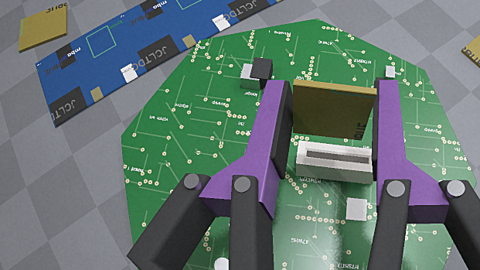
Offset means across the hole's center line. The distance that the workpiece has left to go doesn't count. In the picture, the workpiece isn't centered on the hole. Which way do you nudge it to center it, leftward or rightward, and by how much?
Rightward, 5.2 mm
